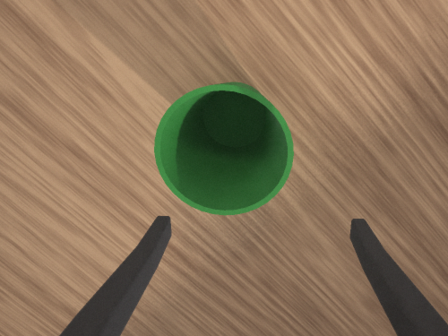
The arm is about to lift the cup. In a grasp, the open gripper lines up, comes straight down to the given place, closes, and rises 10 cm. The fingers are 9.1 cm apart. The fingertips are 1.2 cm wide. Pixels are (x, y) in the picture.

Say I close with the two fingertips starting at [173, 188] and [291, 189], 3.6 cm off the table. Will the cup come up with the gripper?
No.
